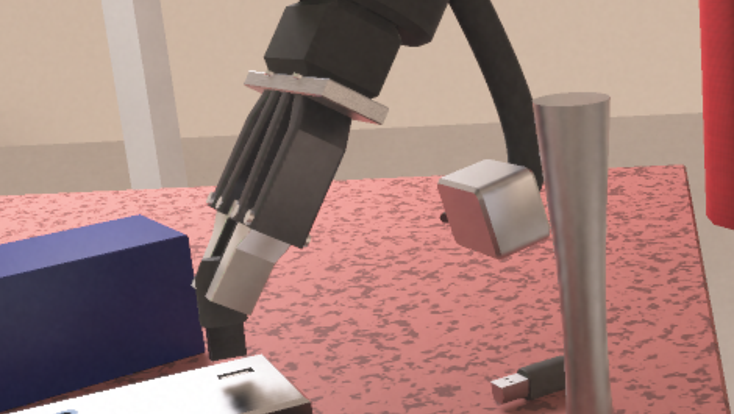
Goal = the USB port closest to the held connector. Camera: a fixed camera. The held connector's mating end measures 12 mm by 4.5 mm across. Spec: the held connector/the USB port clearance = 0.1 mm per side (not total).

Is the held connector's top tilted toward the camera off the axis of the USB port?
No
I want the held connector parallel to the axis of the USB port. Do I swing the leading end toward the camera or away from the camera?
Away
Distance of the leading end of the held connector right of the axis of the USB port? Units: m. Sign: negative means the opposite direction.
-0.0016
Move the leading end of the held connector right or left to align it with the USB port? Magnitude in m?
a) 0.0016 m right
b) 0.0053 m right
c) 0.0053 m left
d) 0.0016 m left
a
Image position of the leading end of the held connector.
(228, 357)
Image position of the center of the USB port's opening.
(235, 373)
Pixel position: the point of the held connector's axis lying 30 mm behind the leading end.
(218, 271)
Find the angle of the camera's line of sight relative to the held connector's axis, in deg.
75°
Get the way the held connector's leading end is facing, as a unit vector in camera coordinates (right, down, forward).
[0.05, 0.98, 0.19]
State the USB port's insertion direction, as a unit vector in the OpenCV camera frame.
[0.06, 0.96, 0.28]
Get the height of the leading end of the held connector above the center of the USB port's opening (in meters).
0.0070 m
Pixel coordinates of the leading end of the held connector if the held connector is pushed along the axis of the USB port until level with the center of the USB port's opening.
(230, 376)
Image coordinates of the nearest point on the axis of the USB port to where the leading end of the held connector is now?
(232, 354)
